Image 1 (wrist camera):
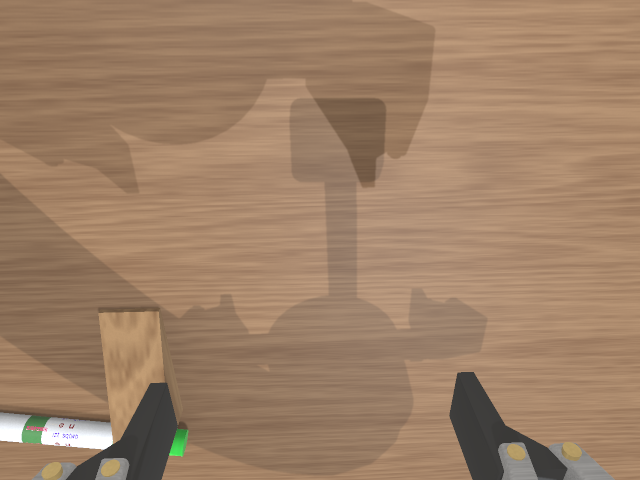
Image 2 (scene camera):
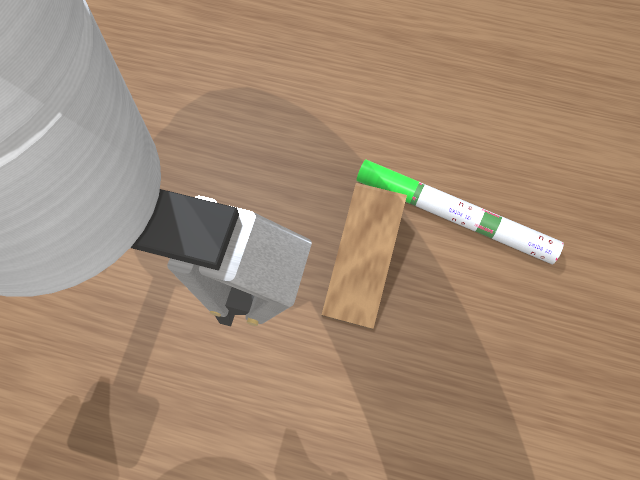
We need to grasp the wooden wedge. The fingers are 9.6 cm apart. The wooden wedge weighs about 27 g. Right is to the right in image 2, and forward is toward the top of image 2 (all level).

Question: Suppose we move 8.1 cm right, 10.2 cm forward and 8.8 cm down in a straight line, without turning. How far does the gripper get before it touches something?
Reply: About 12.3 cm
